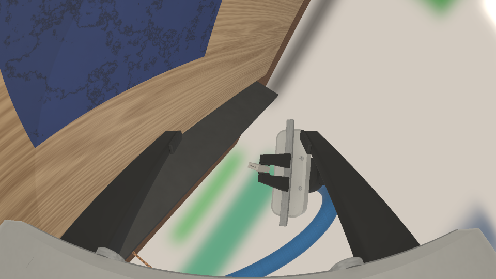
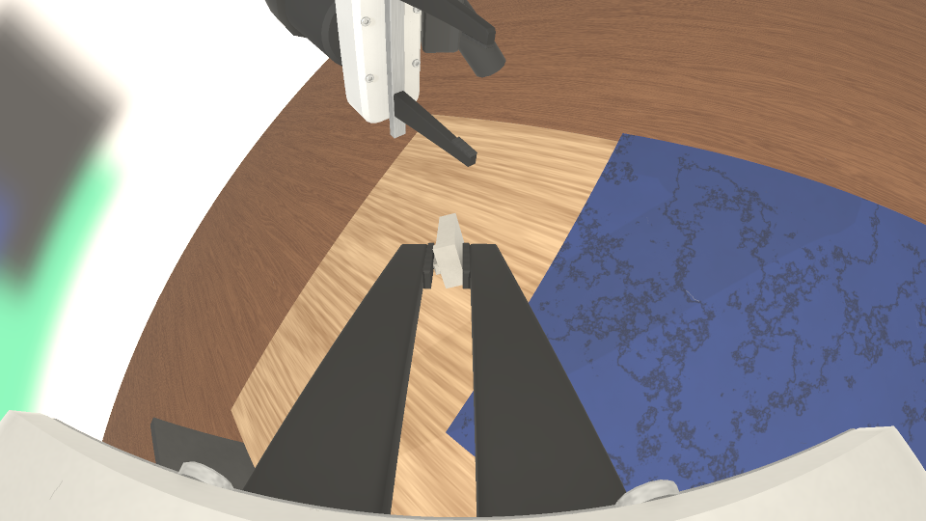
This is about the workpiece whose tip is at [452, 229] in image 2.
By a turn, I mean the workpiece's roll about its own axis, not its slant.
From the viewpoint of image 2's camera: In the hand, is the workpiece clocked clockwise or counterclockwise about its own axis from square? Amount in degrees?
Counterclockwise, 15°
